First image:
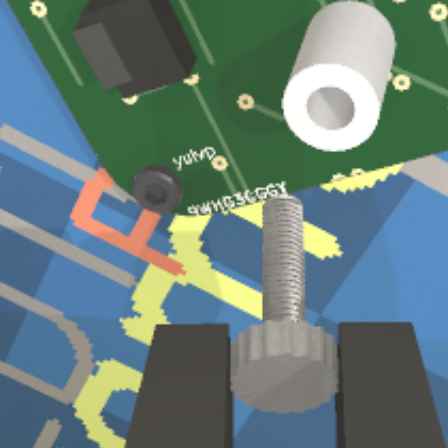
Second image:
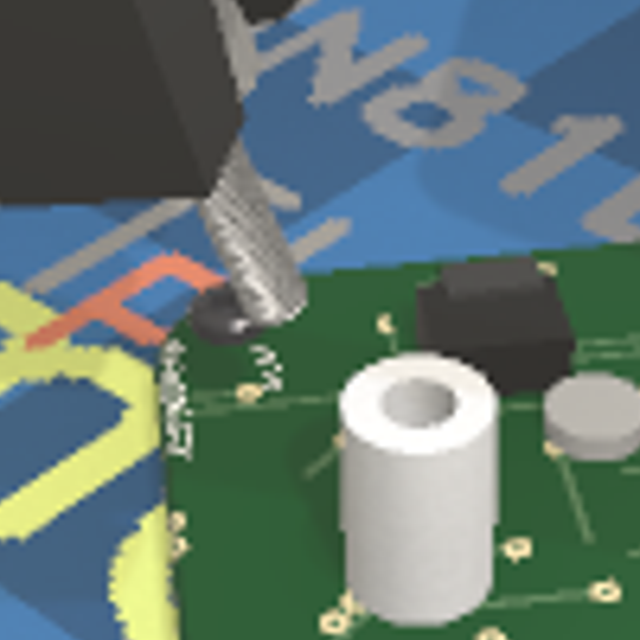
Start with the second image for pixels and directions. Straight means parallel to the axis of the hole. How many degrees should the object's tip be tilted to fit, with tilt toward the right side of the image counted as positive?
-17°
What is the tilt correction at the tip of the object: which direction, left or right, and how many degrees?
Left, 17°
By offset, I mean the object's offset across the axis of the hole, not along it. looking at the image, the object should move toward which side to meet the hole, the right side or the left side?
the right side
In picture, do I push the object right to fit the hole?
Yes
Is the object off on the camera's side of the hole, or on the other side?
the other side
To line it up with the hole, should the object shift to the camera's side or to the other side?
the camera's side
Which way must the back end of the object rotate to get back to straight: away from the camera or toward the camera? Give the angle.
Away from the camera, 6°
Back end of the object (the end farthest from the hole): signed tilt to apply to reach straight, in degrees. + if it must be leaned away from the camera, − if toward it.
6°
